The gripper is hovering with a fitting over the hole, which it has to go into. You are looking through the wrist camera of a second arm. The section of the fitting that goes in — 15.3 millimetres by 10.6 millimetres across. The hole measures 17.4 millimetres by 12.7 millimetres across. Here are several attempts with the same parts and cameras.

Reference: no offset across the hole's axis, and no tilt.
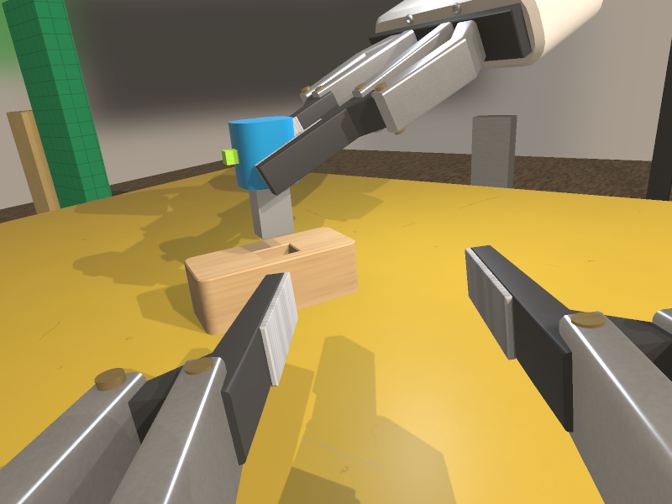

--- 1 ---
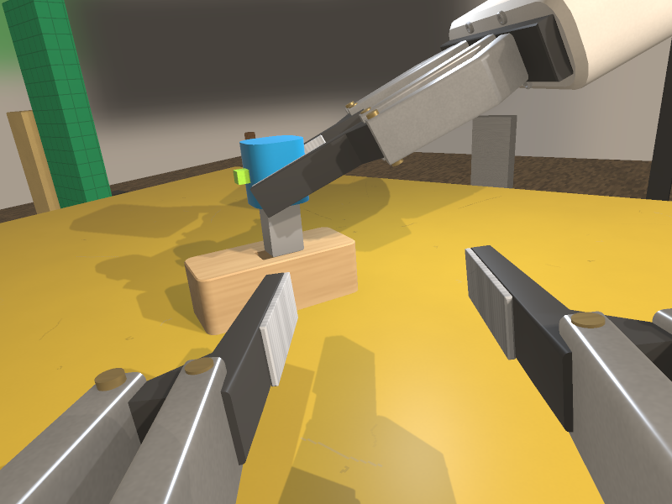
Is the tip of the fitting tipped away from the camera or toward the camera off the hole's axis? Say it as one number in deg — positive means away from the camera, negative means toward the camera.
0.0

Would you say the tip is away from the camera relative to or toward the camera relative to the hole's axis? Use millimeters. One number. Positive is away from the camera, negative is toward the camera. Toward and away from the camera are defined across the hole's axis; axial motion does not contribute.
-0.8

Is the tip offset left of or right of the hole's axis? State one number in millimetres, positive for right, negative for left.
+3.5
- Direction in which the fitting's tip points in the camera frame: [0.07, 0.93, 0.35]

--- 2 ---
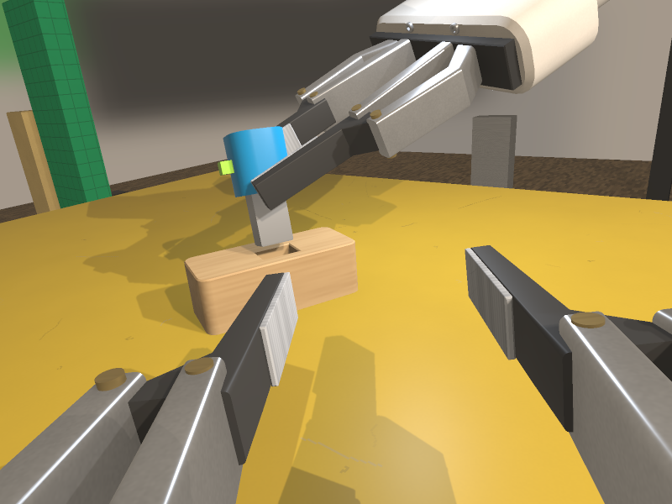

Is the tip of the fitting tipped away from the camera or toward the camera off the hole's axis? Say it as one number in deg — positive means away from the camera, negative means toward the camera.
-12.3

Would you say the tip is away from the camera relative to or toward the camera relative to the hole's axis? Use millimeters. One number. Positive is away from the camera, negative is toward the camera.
+1.6

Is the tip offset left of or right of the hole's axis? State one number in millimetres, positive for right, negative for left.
-0.6
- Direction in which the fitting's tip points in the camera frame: [0.17, 0.97, 0.15]

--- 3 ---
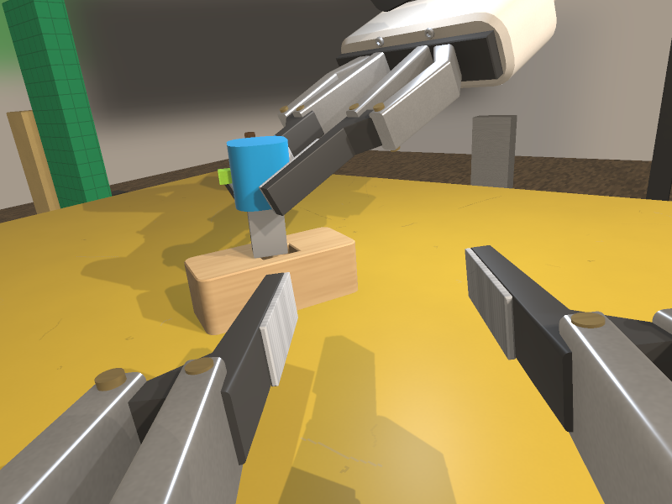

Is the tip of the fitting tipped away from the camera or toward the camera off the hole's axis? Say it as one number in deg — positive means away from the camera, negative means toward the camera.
+1.8

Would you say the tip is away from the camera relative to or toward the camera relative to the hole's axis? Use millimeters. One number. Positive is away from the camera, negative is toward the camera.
-1.0

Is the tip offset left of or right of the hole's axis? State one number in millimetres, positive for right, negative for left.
-3.1
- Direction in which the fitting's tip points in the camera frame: [0.06, 0.93, 0.38]

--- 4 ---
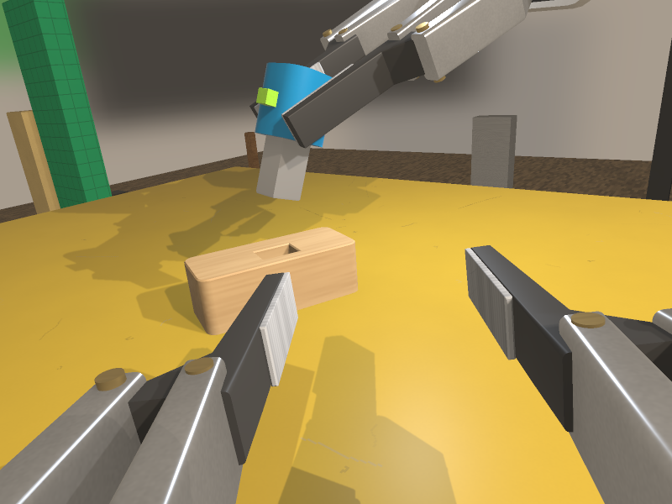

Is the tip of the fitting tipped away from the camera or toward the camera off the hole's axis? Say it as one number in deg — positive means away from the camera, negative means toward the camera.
-7.6

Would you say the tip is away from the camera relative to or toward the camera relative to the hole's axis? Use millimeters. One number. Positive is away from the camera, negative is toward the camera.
-13.2

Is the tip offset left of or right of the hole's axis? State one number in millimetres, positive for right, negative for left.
+3.4
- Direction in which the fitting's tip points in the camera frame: [-0.21, 0.96, 0.18]

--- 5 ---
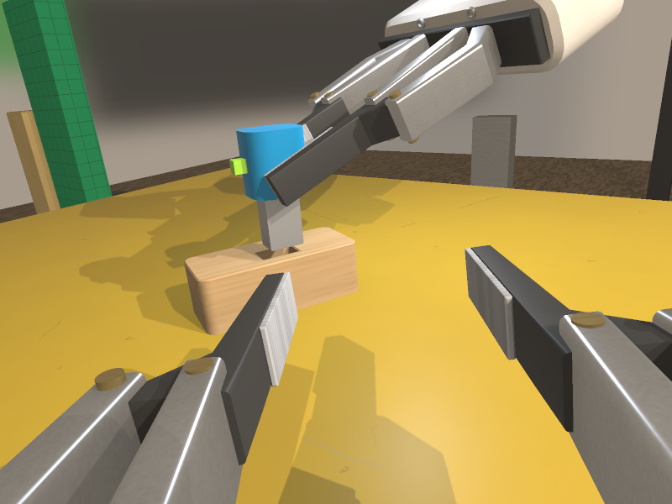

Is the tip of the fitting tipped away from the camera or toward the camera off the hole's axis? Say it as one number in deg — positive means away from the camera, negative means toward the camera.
0.0

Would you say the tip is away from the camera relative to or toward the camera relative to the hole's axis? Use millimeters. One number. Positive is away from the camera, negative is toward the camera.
-8.1

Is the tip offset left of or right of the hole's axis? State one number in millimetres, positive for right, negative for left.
+3.2
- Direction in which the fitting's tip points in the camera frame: [0.07, 0.93, 0.35]

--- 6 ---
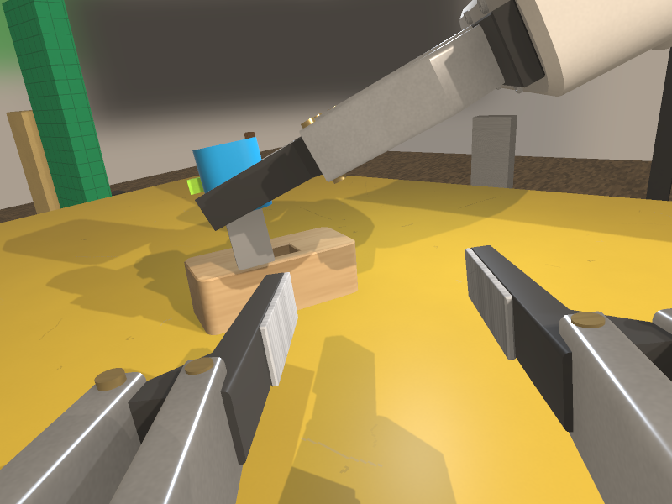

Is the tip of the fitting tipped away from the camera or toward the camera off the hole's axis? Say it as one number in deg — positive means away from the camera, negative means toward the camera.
-5.9

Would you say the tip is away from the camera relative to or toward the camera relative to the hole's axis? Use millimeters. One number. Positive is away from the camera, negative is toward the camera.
-17.6

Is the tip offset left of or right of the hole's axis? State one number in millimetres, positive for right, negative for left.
-9.7
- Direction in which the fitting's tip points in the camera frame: [0.20, 0.94, 0.27]

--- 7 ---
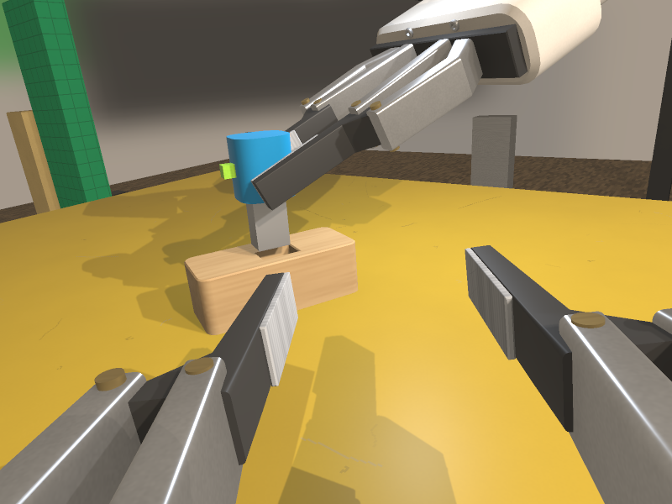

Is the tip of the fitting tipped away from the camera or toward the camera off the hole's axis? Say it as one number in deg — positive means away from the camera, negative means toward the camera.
+0.8

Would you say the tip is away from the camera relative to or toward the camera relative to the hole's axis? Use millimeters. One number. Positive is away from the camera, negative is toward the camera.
+2.6

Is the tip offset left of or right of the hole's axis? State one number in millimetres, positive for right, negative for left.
-2.3
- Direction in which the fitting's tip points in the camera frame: [0.06, 0.93, 0.36]
